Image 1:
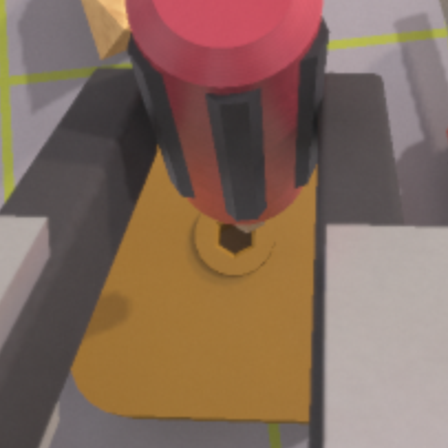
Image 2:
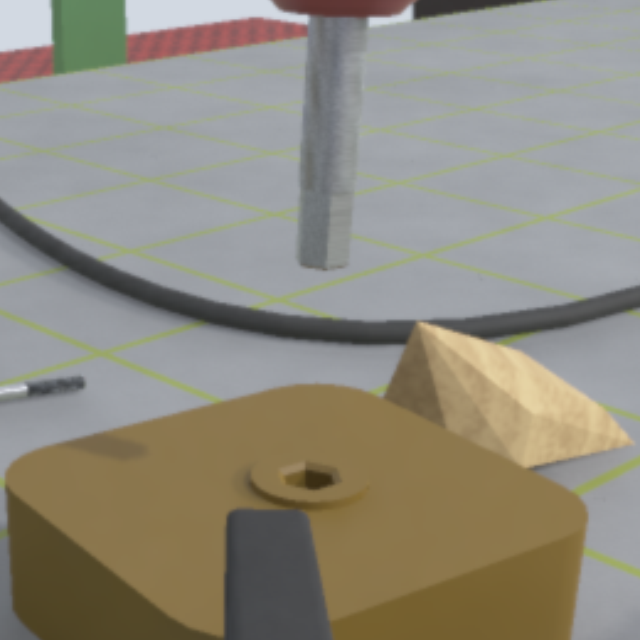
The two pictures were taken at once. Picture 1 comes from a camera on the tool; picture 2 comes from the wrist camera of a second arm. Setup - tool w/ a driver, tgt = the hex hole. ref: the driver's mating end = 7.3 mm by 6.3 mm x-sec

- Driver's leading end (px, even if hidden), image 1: x=248, y=214
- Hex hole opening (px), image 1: x=235, y=235
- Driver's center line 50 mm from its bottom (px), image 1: x=238, y=124
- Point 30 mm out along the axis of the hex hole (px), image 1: x=230, y=203
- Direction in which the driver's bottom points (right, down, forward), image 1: [-0.02, 0.36, 0.93]
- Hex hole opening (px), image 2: x=309, y=475
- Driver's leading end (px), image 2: x=321, y=264
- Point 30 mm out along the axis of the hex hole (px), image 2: x=318, y=271
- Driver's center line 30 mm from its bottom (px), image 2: x=338, y=21
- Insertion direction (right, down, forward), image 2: [0.00, 0.89, 0.45]
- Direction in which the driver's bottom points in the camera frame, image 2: [-0.03, 0.91, 0.42]
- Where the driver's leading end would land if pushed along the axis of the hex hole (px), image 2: x=311, y=487
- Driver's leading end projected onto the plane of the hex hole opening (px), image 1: x=250, y=246
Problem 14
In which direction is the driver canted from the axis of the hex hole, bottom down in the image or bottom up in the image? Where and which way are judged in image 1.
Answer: Down
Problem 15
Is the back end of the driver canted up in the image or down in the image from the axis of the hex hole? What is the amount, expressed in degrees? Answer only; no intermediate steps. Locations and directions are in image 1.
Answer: Up, 2.4 deg
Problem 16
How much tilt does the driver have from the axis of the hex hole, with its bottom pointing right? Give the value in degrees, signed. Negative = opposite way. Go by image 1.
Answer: 0.7
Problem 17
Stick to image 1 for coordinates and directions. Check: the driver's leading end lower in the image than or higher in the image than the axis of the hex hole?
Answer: Lower
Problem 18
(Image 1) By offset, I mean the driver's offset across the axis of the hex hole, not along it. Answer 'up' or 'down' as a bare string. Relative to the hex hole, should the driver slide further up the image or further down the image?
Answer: up
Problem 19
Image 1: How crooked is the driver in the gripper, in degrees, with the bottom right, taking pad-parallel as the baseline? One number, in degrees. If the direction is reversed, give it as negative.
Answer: -1.5
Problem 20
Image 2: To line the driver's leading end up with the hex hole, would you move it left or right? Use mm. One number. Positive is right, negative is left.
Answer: -0.3
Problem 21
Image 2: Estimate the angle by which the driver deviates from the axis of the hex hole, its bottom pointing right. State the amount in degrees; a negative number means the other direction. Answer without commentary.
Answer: -1.4
